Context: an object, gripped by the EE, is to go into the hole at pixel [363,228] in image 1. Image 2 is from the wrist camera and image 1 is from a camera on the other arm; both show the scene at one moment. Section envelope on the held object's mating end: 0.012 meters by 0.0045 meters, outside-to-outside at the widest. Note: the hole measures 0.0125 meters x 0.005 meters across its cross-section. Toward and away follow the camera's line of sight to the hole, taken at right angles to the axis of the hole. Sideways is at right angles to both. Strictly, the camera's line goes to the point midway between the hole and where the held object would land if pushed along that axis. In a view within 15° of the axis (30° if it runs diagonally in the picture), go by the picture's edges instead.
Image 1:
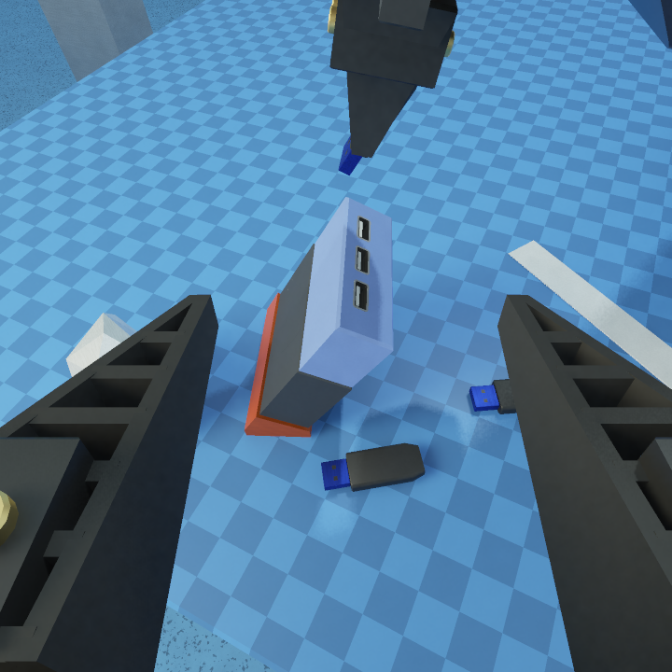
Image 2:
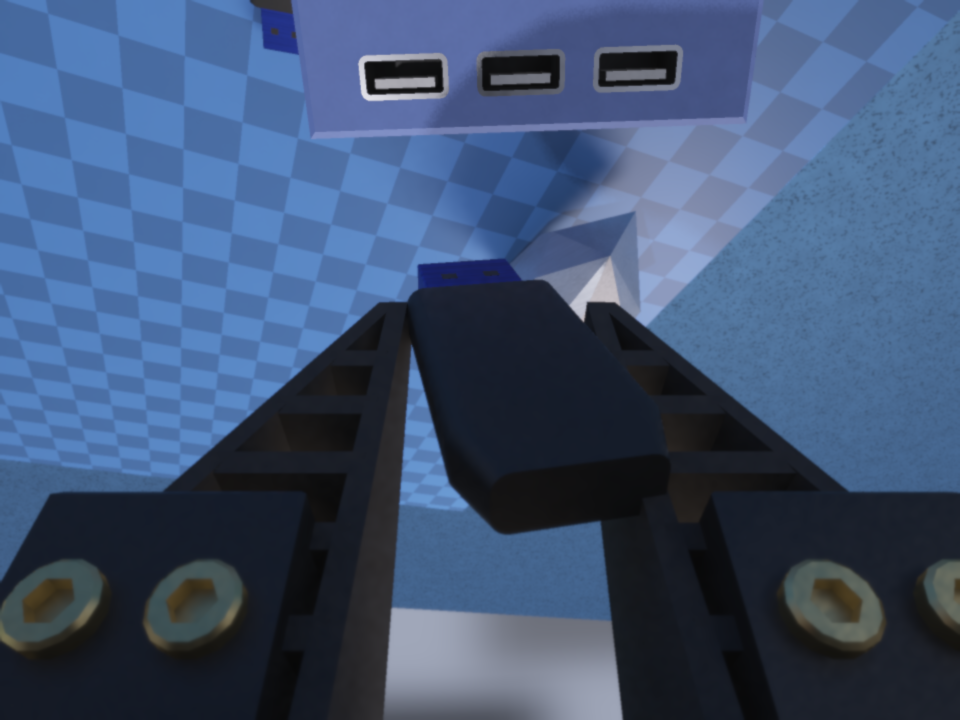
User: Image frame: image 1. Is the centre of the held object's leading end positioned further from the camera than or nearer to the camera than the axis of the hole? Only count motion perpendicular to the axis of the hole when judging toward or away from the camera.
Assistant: nearer
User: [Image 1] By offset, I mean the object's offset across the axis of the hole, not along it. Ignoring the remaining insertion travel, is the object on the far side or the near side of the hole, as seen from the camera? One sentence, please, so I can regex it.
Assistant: It is on the near side.
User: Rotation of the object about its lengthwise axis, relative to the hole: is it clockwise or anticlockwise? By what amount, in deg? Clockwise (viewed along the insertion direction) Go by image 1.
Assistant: 2 deg clockwise
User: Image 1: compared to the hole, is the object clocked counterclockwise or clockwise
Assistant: clockwise
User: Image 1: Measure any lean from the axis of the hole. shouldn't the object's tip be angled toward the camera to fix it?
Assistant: yes
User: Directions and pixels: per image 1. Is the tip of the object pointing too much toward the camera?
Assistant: No
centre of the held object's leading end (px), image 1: (346, 161)
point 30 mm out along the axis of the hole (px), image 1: (403, 175)
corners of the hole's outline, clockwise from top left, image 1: (359, 216), (369, 221), (368, 241), (358, 236)
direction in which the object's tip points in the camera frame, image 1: [-0.42, 0.35, 0.84]
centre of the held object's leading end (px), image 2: (462, 276)
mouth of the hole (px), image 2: (404, 77)
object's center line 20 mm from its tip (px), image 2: (496, 339)
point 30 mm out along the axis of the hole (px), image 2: (380, 85)
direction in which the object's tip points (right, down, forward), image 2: [-0.21, -0.45, 0.87]
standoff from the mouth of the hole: 29.8 mm
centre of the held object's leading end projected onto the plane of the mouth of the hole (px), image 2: (463, 223)
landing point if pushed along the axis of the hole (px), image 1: (310, 219)
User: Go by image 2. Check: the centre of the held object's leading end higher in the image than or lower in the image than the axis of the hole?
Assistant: lower
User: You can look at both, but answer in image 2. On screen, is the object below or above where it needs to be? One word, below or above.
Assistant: below
